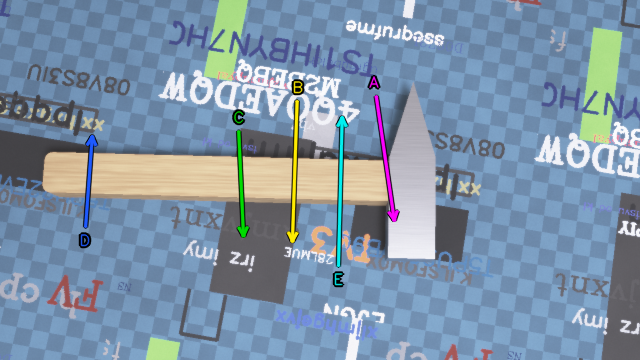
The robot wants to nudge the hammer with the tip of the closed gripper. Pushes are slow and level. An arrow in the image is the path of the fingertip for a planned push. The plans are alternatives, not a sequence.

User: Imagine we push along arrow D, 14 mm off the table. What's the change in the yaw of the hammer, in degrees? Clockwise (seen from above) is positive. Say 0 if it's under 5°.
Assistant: 12

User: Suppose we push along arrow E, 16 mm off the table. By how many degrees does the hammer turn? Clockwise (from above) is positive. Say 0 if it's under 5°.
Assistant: 51
